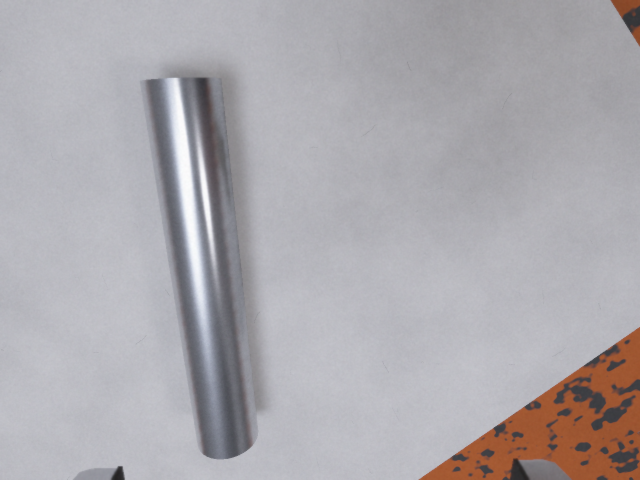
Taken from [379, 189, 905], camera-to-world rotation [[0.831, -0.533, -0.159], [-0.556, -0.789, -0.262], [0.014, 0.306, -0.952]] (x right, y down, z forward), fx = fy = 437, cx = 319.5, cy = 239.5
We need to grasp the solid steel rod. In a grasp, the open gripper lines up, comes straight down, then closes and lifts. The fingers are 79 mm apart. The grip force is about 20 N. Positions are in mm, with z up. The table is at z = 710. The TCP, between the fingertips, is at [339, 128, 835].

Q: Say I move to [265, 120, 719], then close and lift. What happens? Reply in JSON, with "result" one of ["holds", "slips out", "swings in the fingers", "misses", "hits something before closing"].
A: {"result": "swings in the fingers"}
